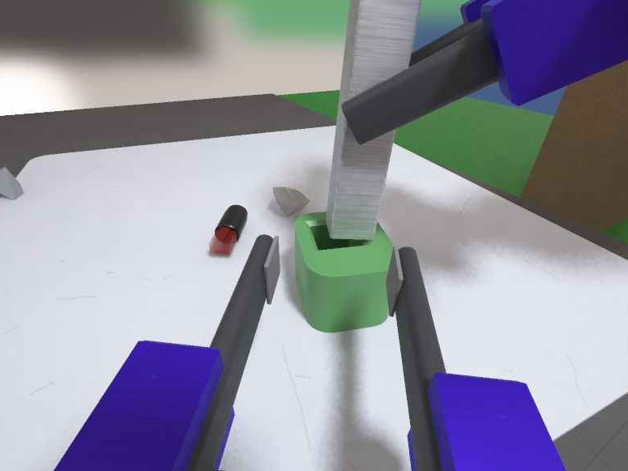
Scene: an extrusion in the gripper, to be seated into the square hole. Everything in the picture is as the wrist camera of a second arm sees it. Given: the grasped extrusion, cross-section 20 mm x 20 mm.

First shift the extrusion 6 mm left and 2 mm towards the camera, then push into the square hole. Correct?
Not yet. Tilt the extrusion's top 3.2° left and 4.3° towards the camera, pivoting on its leading end. Roll it 7.5° counterclockwise, as seen from its top. Then make that move, and guide it straight in.
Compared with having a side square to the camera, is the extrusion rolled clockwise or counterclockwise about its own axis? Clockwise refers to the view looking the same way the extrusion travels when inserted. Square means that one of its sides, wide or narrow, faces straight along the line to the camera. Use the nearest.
Counterclockwise
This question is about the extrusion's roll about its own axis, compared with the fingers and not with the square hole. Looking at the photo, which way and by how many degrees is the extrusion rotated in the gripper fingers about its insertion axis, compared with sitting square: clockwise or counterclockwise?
counterclockwise, 17.2°
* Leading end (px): [348, 228]
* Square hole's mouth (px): [336, 232]
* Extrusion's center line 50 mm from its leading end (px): [366, 115]
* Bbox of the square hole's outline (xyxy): [309, 219, 364, 247]
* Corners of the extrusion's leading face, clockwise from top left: [325, 218], [365, 219], [374, 240], [330, 238]
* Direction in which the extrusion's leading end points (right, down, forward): [-0.08, 0.86, 0.51]
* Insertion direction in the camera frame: [-0.02, 0.82, 0.57]
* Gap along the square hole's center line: 1 mm
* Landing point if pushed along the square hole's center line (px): [348, 231]
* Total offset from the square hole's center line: 6 mm
